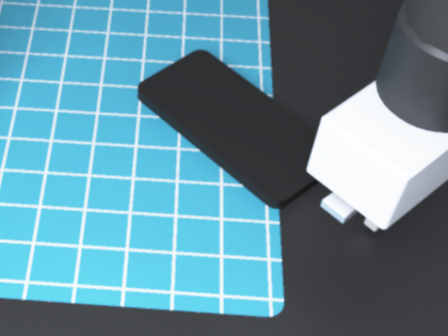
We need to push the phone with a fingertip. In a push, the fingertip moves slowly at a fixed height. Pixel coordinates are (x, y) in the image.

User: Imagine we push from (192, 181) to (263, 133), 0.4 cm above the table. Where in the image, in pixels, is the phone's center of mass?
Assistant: (236, 123)

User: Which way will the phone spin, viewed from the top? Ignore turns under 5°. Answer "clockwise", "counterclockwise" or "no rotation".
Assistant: counterclockwise
